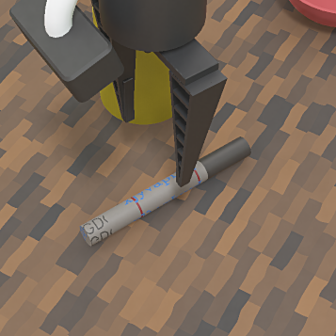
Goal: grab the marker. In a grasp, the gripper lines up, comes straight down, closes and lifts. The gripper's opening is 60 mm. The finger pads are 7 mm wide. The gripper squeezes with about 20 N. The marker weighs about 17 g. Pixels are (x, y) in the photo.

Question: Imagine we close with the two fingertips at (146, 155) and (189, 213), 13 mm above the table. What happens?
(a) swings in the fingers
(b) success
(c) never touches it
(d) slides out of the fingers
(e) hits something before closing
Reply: d
